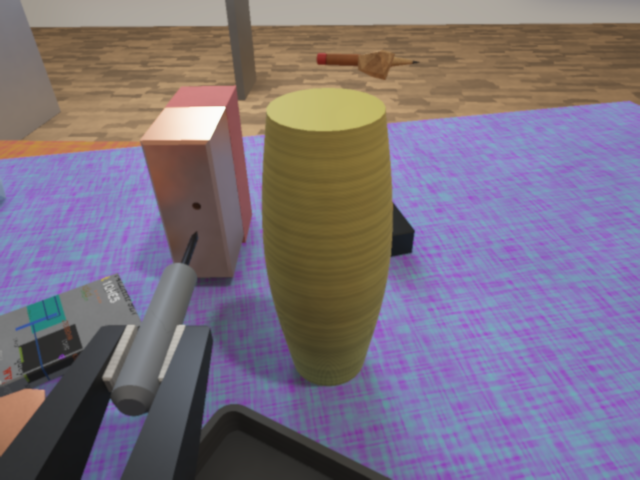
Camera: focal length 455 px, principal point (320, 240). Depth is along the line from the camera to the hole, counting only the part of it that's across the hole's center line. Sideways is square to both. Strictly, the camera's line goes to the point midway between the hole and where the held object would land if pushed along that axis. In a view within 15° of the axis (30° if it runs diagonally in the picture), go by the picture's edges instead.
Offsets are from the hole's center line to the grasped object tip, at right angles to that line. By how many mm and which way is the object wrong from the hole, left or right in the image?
3.5 mm right
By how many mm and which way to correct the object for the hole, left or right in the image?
3.5 mm left
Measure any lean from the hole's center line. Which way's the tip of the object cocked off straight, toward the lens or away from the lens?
Away
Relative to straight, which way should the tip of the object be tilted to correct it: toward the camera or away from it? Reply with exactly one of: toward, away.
toward
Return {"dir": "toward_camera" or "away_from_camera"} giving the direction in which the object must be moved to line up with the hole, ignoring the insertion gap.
{"dir": "away_from_camera"}
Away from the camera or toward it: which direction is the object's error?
Toward the camera.
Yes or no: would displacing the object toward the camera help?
No
